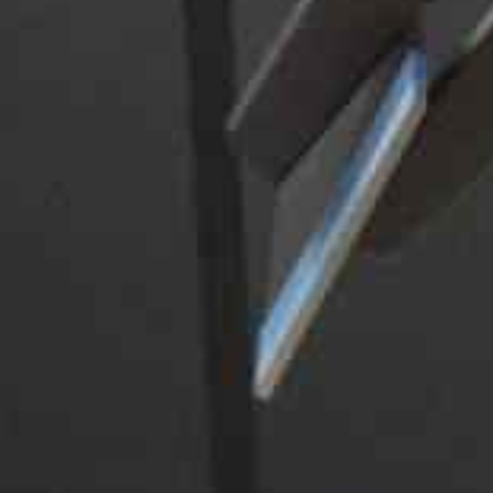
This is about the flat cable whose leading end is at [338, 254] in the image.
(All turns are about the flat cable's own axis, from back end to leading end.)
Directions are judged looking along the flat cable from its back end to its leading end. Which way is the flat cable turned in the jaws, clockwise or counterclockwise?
clockwise
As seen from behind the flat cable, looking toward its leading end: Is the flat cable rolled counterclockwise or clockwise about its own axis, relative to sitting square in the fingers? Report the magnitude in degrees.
16 deg clockwise
